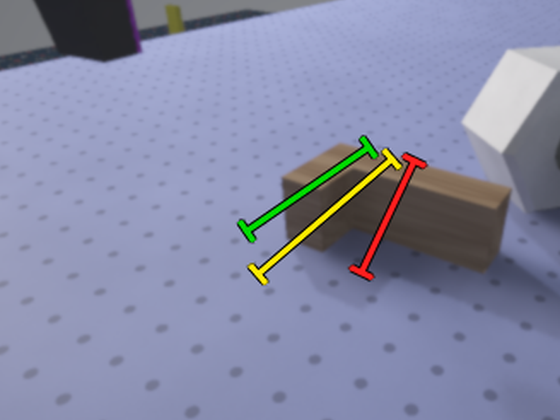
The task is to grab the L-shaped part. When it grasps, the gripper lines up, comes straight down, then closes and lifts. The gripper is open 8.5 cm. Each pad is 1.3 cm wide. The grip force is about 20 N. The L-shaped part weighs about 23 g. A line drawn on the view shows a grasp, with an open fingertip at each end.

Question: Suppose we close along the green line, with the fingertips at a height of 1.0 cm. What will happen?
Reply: A finger catches its edge, and pushes it aside.
